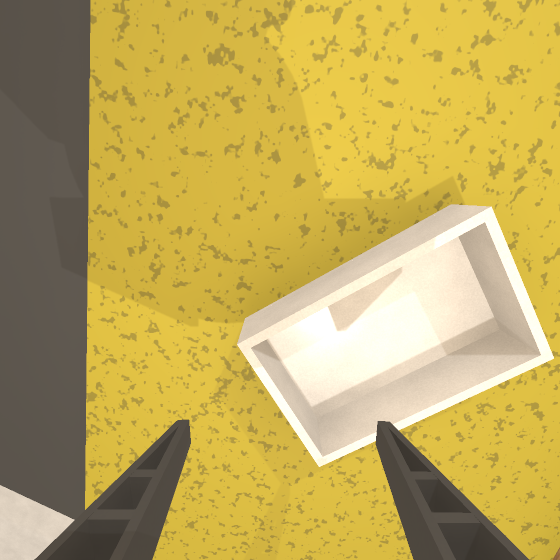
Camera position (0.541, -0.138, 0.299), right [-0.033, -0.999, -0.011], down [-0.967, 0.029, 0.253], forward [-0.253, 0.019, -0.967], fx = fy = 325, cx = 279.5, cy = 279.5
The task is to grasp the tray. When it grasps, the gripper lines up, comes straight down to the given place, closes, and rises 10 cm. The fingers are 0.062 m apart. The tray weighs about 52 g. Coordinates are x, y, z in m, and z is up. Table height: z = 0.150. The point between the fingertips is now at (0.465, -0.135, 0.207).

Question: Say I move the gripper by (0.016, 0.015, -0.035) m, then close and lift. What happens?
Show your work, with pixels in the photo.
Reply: Open fingertips: (174, 343) and (320, 343)
Their height above the table: 0.022 m
Way in: clear.
The fingers overlap it by 0.007 m from their tips.
Width at the pads: 0.009 m
Once gripped, the pads press on it about 15° from head-on.
Weight: about 52 g
Center of mass: (382, 332), 0.059 m horizontally from the middle of where it's gripped
The pads can hold that.
Answer: It's held firmly, and lifts cleanly.
